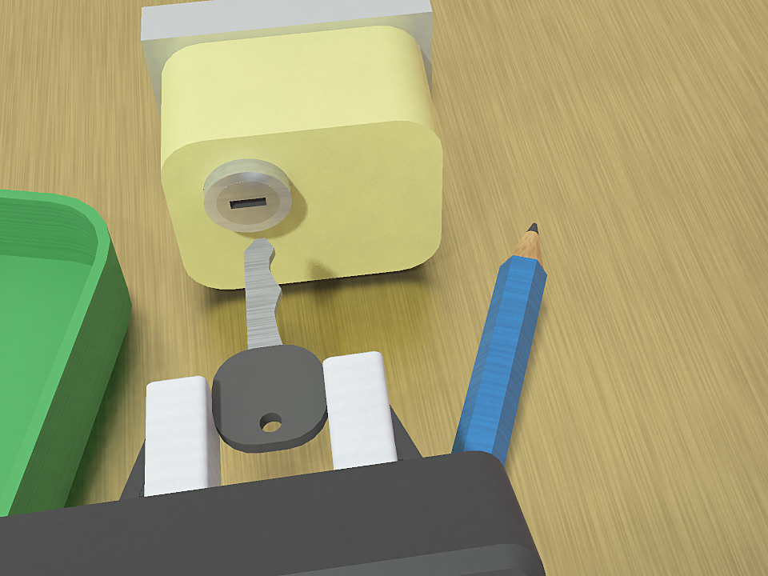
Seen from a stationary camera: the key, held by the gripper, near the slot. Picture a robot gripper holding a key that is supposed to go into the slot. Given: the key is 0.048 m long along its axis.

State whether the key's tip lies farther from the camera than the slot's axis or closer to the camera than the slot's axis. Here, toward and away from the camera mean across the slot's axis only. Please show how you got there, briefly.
Tip at (261, 241), slot at (248, 203)
Gap along the axis ≈ 8.6 mm
Pushed straight in, it lands at (259, 211)
Its miss has a component of 8.5 px farther from the camera
Scale that way ≈ 3.32 px/mm
Offset = 8.5 / 3.32 = 2.6 mm
So: Farther

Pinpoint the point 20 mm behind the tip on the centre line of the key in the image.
(265, 319)

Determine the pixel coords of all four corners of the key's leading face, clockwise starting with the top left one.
(255, 239), (265, 237), (267, 244), (256, 245)

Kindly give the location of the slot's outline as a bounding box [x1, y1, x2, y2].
[229, 197, 266, 208]

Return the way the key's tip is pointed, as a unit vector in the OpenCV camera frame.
[-0.11, -0.77, 0.63]

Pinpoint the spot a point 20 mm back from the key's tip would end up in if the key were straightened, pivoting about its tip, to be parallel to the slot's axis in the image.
(266, 319)

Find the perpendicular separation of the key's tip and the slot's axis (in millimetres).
3.3
